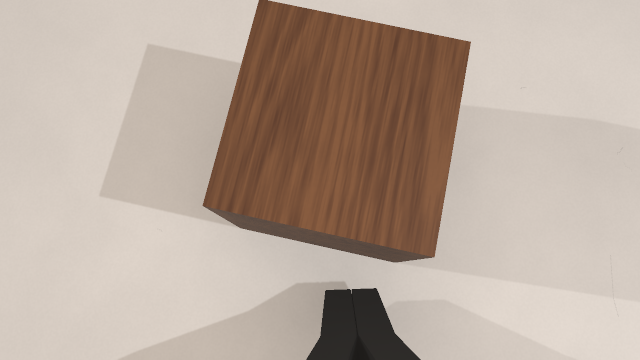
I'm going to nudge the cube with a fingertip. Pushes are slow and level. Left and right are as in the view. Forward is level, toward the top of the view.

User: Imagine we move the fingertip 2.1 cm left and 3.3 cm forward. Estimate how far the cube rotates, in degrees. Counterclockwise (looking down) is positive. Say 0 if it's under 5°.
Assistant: -20

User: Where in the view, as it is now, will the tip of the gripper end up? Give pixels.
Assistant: [283, 207]

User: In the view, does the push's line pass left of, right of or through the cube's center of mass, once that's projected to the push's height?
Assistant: Left of it
